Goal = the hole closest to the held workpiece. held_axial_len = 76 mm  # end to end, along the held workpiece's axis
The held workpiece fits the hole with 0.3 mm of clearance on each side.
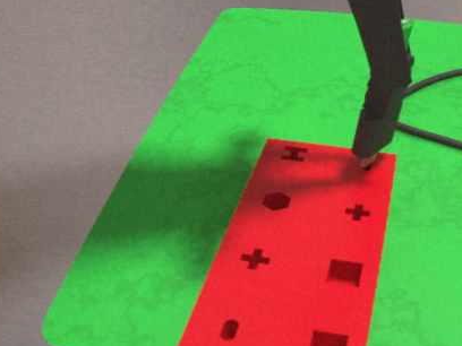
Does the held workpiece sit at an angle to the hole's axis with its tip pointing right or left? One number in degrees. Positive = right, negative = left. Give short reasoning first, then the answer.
Tip at (367, 162)
50 mm back along its center line: (390, 75)
If it were straight, that would be at (375, 71)
The difference has a component of 15.1 px right
At about 2.3 px/mm, that's 15.1 / 2.3 = 6.6 mm
Its back end leans asin(6.6 / 50) = 8° that way, so its tip points left
=> -8
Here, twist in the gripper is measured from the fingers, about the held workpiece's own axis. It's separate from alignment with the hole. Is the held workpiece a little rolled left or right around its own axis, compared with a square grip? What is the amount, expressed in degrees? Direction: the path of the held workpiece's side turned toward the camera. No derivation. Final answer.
Left, 32°
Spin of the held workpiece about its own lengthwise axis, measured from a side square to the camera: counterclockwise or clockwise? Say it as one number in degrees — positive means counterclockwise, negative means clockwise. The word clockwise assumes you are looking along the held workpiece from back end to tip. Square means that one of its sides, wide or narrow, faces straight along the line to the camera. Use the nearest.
-27
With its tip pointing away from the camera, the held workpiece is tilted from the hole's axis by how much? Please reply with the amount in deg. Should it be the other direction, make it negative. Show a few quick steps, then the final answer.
Tip at (367, 162)
50 mm back along its center line: (390, 75)
If it were straight, that would be at (375, 71)
The difference has a component of 1.6 px towards the camera
At about 1.06 px/mm, that's 1.6 / 1.06 = 1.5 mm
Its back end leans asin(1.5 / 50) = 2° that way, so its tip points away from the camera
=> 2
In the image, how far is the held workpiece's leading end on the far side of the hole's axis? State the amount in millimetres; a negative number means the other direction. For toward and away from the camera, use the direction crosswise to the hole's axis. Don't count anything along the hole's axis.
0.0
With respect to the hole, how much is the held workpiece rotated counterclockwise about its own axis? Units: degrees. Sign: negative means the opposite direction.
-28
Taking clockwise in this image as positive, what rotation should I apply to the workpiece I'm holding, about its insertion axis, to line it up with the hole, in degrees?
-28°
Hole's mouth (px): (368, 163)
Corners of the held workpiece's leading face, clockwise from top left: (359, 165), (371, 157), (375, 159), (363, 168)
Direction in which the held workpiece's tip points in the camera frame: [-0.14, 0.69, 0.71]
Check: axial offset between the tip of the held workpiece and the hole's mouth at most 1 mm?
Yes
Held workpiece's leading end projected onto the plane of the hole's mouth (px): (367, 163)
